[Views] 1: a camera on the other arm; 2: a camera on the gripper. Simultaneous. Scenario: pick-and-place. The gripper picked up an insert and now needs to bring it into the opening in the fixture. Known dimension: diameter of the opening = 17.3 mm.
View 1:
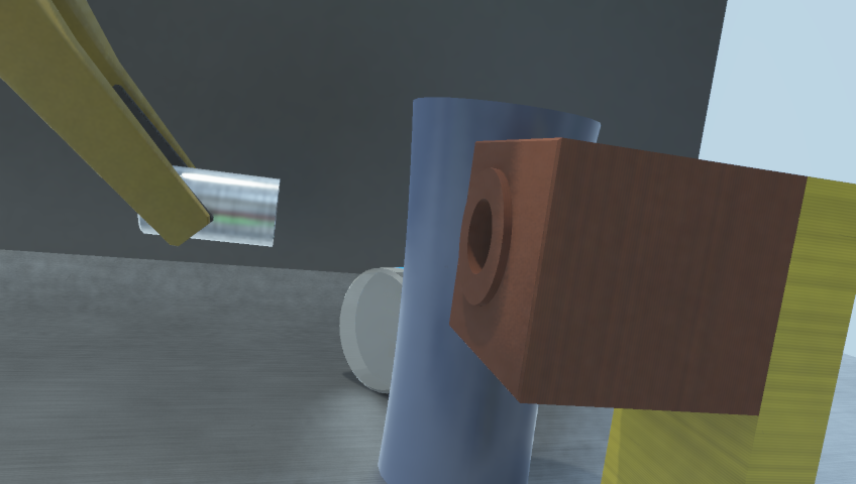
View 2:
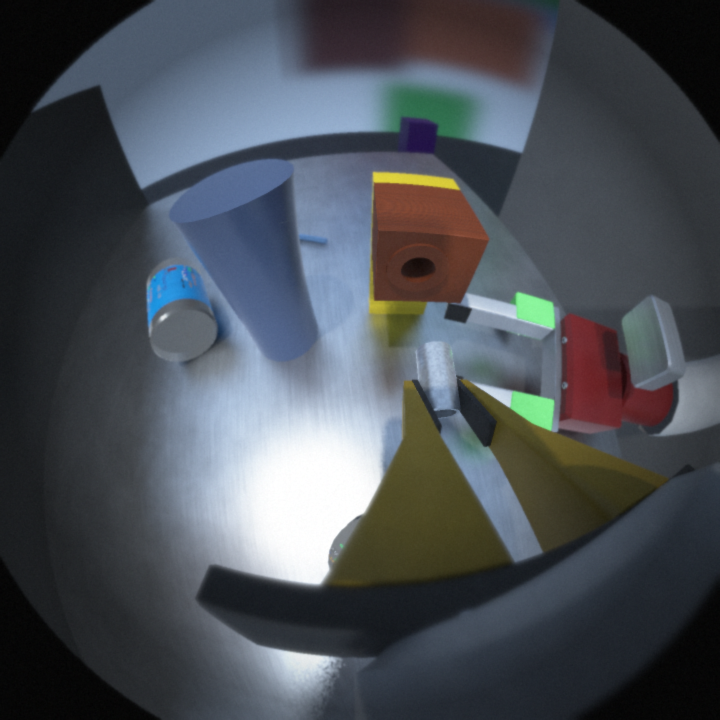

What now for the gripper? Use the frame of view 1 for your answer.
It's lined up and straight, so guide it straight in.
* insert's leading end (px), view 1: (276, 212)
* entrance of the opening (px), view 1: (479, 236)
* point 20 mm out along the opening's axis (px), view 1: (392, 226)
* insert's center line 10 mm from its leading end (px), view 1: (226, 207)
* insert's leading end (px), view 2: (433, 350)
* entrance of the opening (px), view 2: (418, 270)
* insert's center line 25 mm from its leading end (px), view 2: (441, 412)
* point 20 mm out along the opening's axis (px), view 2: (424, 301)
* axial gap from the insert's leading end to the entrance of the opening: 45.0 mm
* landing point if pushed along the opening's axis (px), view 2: (419, 270)
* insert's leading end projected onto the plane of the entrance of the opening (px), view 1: (479, 236)
